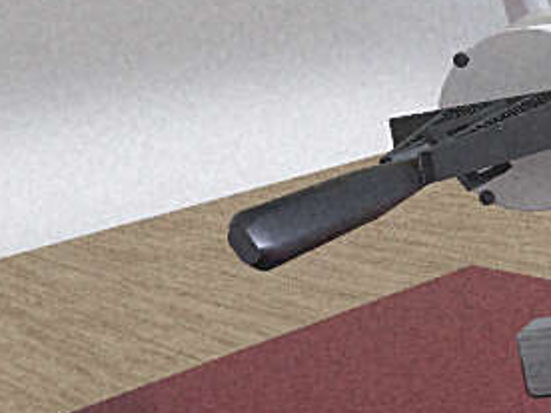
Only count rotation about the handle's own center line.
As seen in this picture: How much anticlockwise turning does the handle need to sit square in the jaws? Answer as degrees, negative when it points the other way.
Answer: -30
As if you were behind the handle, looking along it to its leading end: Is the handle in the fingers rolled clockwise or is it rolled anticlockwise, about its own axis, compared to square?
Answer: Clockwise
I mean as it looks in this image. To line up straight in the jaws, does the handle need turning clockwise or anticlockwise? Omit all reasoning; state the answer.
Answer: Clockwise
